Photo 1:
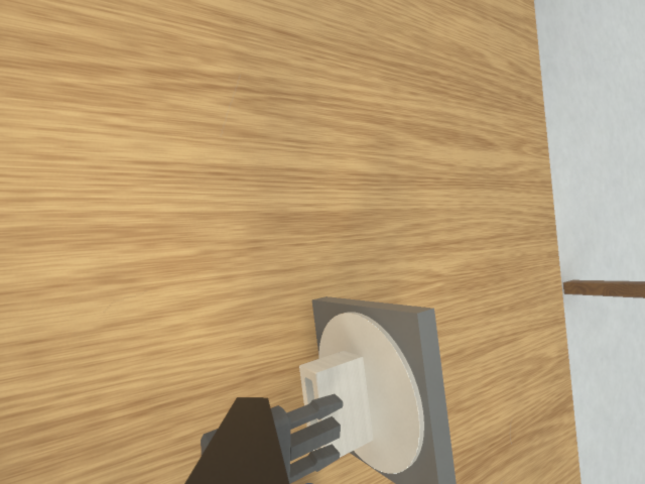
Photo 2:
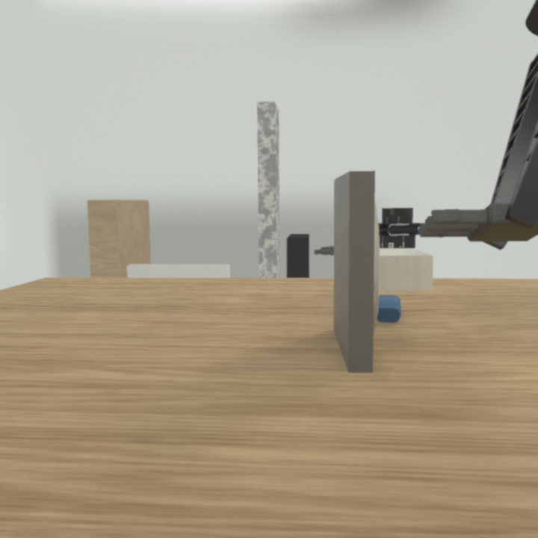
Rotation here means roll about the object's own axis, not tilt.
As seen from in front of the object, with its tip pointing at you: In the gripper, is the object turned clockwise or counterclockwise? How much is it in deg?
0°
